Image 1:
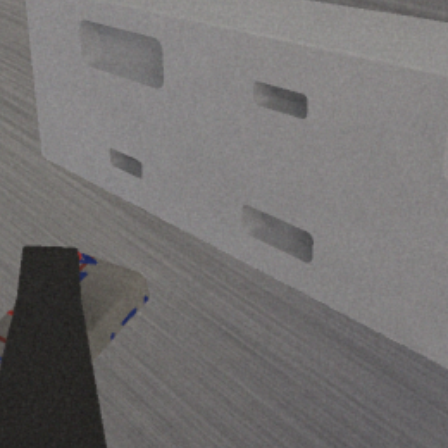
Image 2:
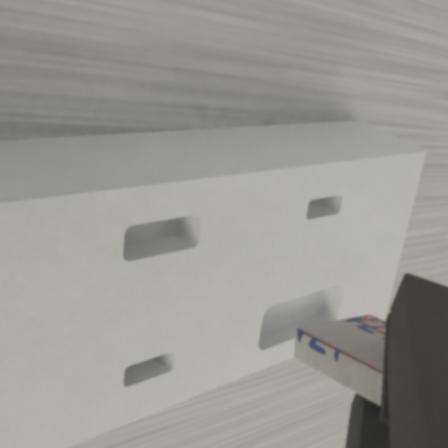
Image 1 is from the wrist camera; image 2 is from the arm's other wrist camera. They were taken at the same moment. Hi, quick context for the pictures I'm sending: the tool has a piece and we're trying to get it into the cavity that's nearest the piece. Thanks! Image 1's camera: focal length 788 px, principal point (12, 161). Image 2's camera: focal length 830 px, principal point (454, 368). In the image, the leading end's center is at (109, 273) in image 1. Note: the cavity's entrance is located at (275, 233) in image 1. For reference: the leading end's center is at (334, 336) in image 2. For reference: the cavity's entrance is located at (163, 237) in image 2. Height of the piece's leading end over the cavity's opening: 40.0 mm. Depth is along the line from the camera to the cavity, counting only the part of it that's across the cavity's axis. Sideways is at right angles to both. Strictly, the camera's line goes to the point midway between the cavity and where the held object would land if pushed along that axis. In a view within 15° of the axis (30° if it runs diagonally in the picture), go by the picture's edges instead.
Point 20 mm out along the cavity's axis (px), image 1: (206, 267)
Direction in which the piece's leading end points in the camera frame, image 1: [0.65, -0.53, 0.55]
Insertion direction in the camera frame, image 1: [0.84, -0.30, 0.44]
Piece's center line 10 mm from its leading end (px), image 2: (369, 353)
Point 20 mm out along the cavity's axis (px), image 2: (238, 277)
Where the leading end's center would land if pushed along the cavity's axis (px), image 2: (183, 253)
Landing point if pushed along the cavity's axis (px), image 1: (256, 205)
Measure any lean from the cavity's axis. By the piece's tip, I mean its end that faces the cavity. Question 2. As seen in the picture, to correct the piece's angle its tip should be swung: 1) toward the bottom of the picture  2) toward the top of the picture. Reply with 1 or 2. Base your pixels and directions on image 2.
2
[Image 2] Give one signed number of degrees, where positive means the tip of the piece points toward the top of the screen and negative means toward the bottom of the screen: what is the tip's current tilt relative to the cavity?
-2
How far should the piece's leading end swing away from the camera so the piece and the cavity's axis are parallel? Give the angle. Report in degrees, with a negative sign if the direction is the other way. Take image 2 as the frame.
-18
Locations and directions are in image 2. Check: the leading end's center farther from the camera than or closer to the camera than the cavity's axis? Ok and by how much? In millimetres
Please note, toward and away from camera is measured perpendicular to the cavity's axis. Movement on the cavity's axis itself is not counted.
Farther, 7.0 mm
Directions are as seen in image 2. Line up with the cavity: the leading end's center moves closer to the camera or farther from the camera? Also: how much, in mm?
Closer, 7.0 mm
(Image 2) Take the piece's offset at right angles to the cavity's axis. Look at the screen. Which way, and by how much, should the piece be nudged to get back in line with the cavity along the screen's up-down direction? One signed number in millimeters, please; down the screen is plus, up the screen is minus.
-1.0 mm
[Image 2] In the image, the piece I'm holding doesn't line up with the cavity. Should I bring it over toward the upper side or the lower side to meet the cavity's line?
upper
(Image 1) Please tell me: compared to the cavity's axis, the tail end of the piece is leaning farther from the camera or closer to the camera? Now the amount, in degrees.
Closer, 5°
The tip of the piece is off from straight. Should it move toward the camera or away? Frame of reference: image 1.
toward
